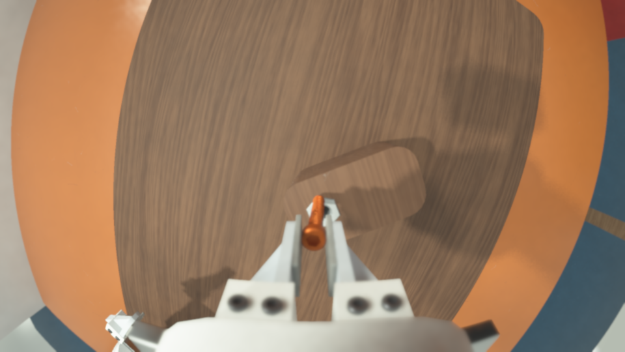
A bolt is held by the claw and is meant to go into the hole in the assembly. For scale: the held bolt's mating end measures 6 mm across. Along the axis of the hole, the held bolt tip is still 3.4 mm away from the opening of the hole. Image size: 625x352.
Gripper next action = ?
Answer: Swing the bolt's tail end 3.7 deg toward the viewer, pivoting on its tip. Move the bolt 3 mm to the right and 8 mm away from the viewer. Then guide it straight in.
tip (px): (319, 200)
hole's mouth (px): (323, 212)
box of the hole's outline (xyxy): [316, 205, 330, 219]
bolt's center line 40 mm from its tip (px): (313, 239)
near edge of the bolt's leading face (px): (319, 195)
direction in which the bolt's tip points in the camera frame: [0.07, -0.25, 0.96]
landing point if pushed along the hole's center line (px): (319, 198)
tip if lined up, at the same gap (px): (323, 214)
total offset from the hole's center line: 8 mm
